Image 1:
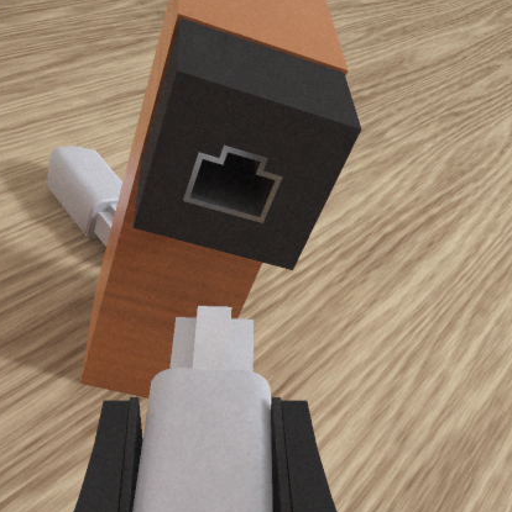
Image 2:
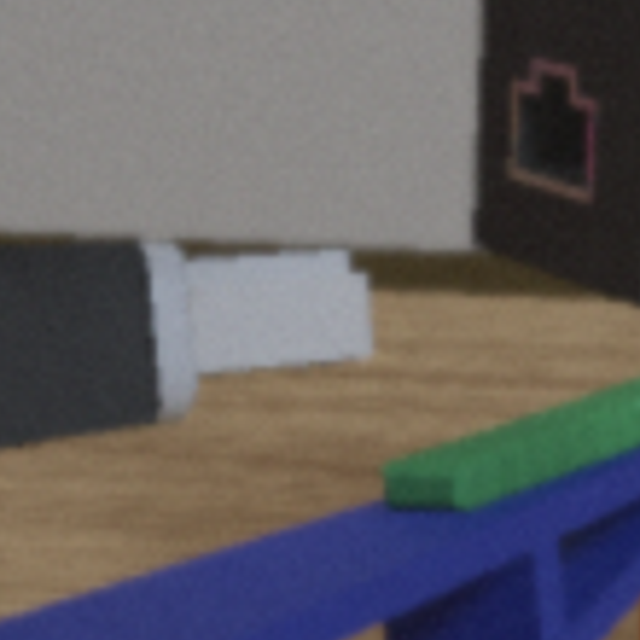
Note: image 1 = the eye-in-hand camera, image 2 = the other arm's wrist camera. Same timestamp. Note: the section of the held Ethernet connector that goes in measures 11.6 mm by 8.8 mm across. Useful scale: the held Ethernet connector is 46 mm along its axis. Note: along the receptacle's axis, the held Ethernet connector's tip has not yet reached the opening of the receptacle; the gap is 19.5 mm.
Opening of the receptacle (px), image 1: (232, 188)
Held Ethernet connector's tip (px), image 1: (214, 334)
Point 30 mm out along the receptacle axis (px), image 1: (237, 309)
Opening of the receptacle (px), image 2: (552, 139)
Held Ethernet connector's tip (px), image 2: (342, 320)
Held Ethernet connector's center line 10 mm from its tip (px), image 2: (222, 331)
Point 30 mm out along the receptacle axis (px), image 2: (217, 160)
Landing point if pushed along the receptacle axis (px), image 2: (553, 298)
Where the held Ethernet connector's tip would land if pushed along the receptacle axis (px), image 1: (213, 259)

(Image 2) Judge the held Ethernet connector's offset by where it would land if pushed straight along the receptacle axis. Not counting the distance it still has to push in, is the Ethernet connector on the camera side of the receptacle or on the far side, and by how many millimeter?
On the far side, 1.7 mm.

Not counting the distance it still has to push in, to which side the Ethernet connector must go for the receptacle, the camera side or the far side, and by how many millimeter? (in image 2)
To the camera side, 1.7 mm.

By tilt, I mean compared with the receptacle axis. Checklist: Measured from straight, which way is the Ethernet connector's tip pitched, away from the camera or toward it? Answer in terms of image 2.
The tip is pitched 3° toward the camera.

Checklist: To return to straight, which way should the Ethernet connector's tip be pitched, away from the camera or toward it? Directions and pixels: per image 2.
The tip should be pitched 3° away from the camera.

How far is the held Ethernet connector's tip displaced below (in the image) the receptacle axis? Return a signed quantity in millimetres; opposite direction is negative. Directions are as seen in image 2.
13.5

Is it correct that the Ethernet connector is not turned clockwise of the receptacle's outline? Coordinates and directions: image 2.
Yes

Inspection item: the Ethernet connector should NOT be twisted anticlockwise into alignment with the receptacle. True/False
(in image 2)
True
